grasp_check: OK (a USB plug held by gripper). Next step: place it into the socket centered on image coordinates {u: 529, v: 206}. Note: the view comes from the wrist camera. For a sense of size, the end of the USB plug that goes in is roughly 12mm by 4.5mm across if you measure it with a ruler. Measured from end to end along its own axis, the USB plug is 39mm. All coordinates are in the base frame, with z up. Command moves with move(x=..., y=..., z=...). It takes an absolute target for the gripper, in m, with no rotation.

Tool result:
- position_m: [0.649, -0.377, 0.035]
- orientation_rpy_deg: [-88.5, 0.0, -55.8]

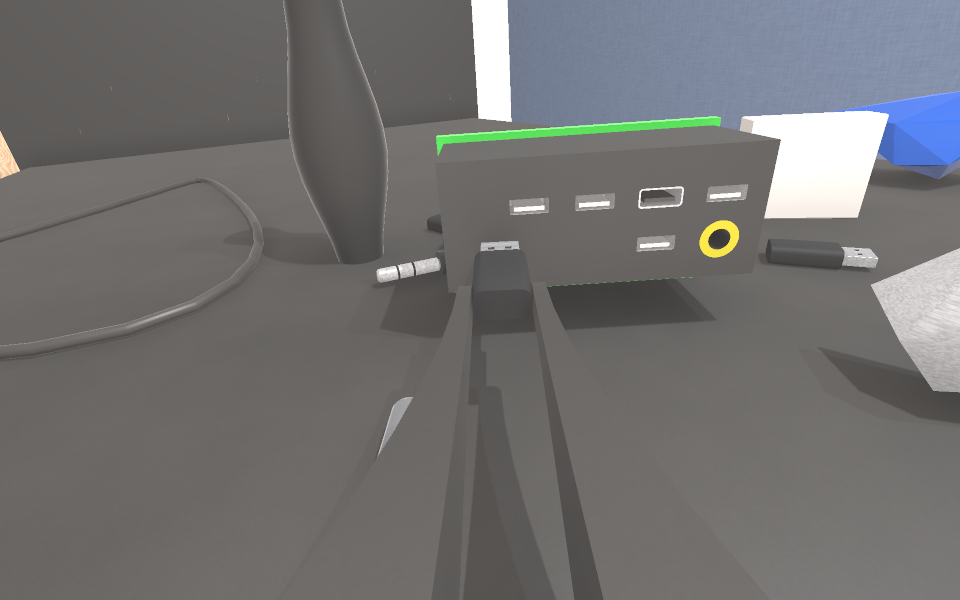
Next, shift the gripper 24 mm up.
move(x=0.649, y=-0.377, z=0.059)
